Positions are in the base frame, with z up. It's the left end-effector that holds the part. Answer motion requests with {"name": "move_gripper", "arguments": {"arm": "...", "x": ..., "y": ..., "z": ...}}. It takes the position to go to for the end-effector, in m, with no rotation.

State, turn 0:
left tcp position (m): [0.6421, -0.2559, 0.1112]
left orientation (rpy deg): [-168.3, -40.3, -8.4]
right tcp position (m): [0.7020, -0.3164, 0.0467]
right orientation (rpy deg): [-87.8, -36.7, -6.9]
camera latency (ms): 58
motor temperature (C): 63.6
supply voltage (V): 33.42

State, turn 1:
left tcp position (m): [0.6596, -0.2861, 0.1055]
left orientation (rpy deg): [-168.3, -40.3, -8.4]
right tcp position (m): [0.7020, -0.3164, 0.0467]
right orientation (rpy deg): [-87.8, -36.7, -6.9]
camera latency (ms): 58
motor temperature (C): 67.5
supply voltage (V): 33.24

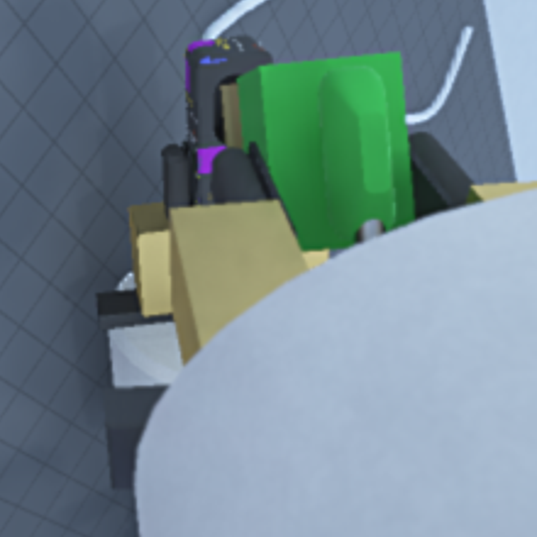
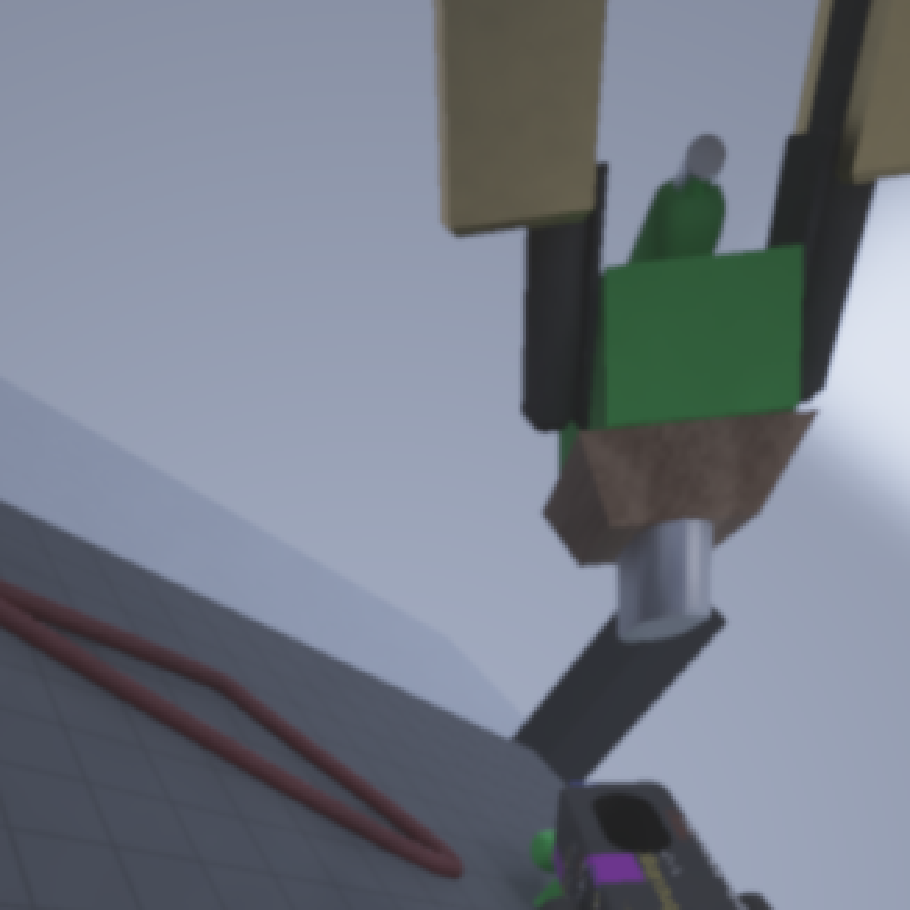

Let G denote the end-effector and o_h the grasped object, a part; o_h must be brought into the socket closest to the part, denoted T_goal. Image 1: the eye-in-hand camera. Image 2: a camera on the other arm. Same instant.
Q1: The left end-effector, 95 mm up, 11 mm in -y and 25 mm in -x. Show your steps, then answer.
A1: Now at [0.6596, -0.2861, 0.1055]
Move by [-0.0250, -0.0110, 0.0950]
x: 0.6596 - 0.0250 = 0.6346
y: -0.2861 - 0.0110 = -0.2971
z: 0.1055 + 0.0950 = 0.2005
Answer: {"name": "move_gripper", "arguments": {"arm": "left", "x": 0.6346, "y": -0.2971, "z": 0.2005}}
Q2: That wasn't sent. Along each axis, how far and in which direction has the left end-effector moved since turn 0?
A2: [0.0175, -0.0302, -0.0057]
